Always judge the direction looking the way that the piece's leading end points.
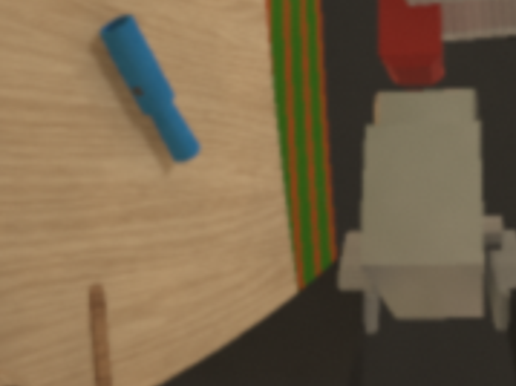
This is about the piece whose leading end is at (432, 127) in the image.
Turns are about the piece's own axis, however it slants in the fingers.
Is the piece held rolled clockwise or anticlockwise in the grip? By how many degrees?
anticlockwise, 6°
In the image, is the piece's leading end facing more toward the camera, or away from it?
away
